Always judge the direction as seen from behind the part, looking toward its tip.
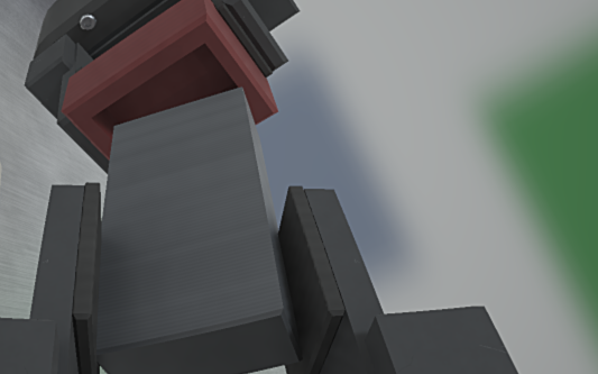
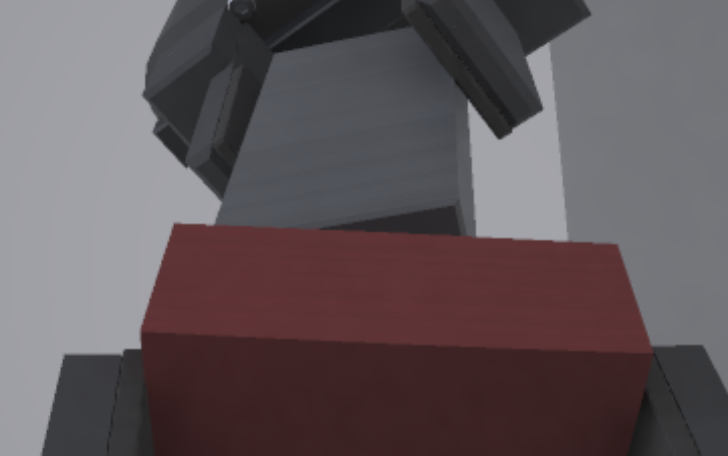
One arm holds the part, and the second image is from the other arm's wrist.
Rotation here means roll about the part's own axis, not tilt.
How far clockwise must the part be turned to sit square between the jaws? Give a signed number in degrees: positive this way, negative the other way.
23.6
